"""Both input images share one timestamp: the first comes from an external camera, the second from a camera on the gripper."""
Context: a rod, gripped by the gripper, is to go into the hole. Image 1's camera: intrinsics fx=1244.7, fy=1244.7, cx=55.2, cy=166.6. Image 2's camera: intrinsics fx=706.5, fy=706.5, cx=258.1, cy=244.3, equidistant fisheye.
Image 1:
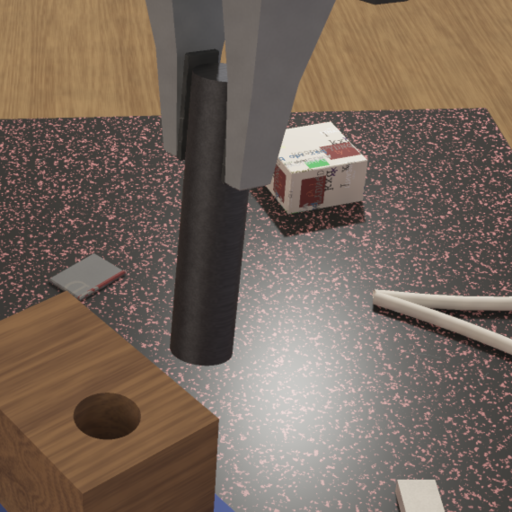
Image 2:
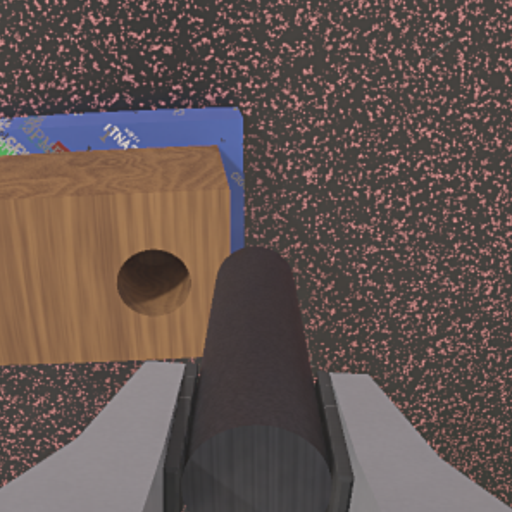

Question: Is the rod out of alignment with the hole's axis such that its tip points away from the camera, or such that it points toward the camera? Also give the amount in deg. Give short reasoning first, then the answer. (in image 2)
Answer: If it were straight, the rod would be seen about 28° from end-on
It's seen about 17° from end-on
Its back end leans 28 - 17 = 11° toward the camera, so its tip points away from the camera
So: Away, 11°
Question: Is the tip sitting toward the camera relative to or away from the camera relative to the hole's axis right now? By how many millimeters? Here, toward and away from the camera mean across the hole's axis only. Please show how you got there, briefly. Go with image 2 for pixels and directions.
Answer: Image 2: tip at (255, 284), hole at (153, 283)
Image 1: tip at (201, 350), hole at (107, 415)
Let g be the gap along the axis, d the offset away from image 2's camera, and s the offset to the right in image 2
s ≈ 26.4 mm
In image 2 it looks -0.2 mm out along the axis: 0.45 g + 0.89 d - 0.13 s = -0.2
In image 1 it looks 19.3 mm out along the axis: 0.73 g - 0.45 d - 0.52 s = 19.3
Solving: g = 36.2 mm, d = -14.7 mm
So: Toward, 14.7 mm
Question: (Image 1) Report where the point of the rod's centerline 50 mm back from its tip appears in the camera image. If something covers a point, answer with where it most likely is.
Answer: (215, 195)
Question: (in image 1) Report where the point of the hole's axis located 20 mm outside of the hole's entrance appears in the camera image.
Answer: (106, 368)
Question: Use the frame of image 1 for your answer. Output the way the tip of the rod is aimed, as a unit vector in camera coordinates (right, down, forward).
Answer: [-0.04, 0.94, 0.35]
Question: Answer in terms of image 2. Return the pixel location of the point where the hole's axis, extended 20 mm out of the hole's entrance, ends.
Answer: (153, 316)
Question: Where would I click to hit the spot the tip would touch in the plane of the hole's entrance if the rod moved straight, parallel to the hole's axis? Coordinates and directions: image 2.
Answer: (239, 227)
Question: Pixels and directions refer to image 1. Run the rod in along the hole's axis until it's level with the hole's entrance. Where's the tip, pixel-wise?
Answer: (197, 438)
